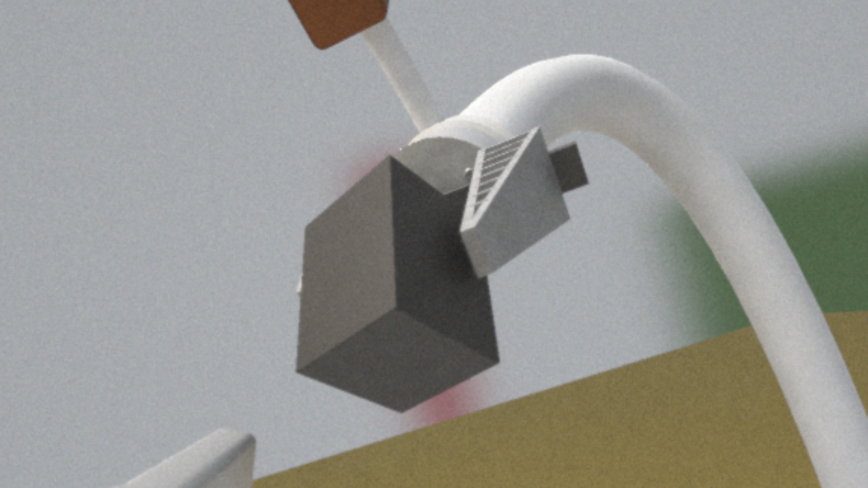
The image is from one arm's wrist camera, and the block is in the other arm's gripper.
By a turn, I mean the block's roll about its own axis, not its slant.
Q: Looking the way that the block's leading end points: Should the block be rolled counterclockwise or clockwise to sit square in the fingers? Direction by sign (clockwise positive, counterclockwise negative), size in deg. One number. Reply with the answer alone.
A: -19.6

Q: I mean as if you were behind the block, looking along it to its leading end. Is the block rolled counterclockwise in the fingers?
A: no

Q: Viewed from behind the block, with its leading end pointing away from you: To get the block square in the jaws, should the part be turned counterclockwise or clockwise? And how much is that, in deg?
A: 19.6 deg counterclockwise
